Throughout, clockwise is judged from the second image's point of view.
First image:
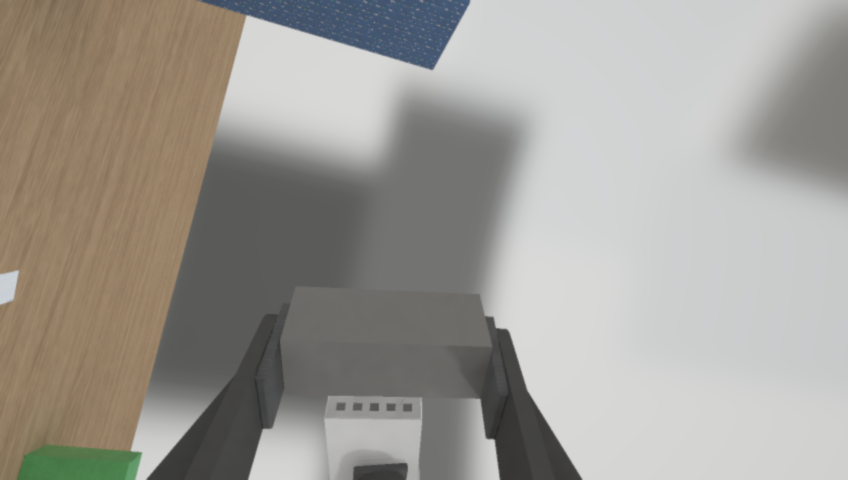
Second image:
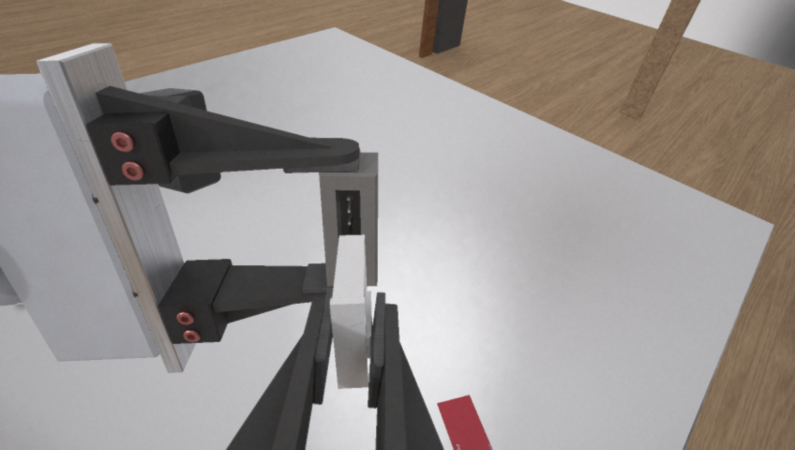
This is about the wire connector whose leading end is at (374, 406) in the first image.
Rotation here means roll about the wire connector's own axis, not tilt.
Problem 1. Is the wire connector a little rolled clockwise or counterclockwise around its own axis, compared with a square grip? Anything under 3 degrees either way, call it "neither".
counterclockwise
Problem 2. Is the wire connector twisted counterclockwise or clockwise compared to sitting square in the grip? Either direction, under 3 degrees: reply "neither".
counterclockwise
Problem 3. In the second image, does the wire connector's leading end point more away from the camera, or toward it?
away
